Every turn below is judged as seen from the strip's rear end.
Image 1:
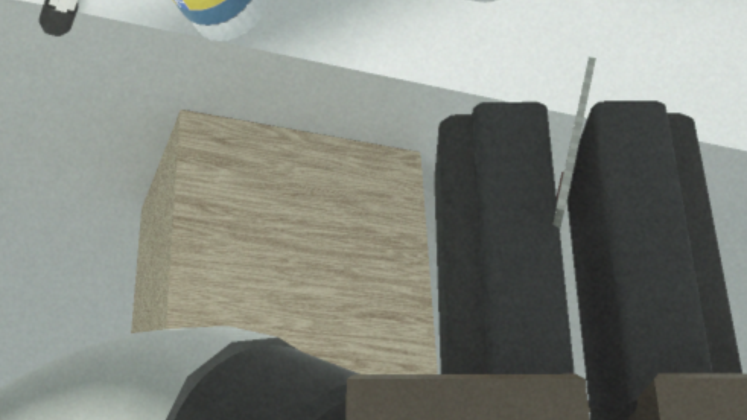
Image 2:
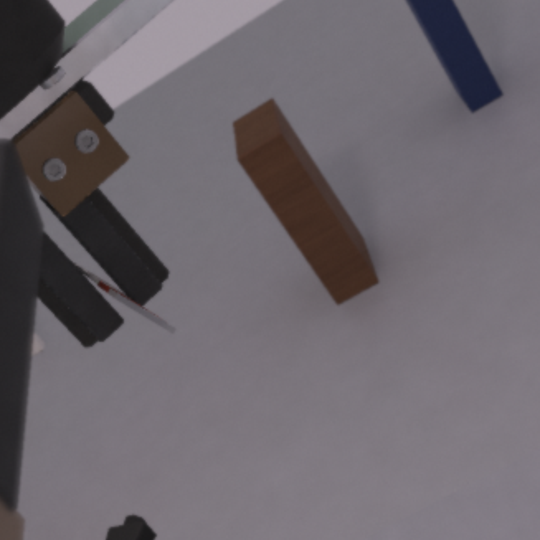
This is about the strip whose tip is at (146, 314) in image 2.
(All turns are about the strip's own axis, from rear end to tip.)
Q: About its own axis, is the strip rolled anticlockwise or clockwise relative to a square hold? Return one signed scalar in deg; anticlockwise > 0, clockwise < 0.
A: -15.3

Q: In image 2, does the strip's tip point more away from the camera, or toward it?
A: toward
